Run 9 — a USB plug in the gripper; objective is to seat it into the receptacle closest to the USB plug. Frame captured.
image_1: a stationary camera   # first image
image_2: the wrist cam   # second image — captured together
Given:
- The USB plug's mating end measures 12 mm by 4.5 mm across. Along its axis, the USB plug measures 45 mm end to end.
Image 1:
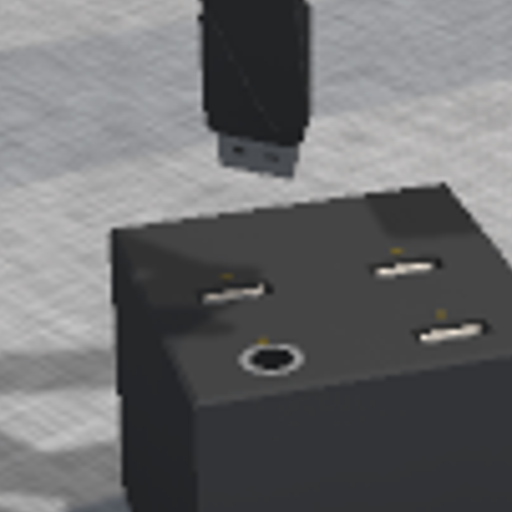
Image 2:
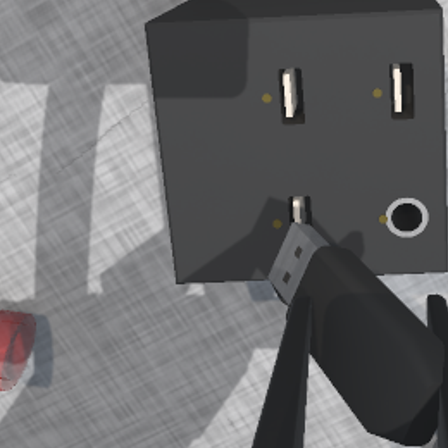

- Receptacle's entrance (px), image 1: (234, 291)
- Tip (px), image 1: (259, 162)
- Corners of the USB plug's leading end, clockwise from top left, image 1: (226, 143), (299, 158), (292, 181), (219, 166)
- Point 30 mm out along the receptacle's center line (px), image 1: (228, 122)
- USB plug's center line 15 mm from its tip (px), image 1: (257, 108)
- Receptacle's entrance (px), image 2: (301, 222)
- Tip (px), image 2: (289, 251)
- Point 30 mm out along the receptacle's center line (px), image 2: (286, 295)
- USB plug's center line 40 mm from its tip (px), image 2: (408, 389)
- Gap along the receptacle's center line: 22 mm
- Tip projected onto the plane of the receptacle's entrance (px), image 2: (299, 202)
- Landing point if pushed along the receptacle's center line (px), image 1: (262, 287)
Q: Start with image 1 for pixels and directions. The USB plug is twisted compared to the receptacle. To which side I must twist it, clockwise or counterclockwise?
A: Counterclockwise
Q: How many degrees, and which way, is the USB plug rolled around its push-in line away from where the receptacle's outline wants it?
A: 29.5° clockwise.
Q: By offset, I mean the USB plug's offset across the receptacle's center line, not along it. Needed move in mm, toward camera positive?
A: 1 mm
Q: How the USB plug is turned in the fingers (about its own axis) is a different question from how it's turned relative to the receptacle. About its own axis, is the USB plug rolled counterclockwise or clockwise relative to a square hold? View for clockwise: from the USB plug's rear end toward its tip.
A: Clockwise
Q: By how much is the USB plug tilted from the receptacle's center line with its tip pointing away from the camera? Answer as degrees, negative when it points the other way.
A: 31.9
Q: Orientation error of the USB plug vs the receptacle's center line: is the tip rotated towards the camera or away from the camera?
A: Away
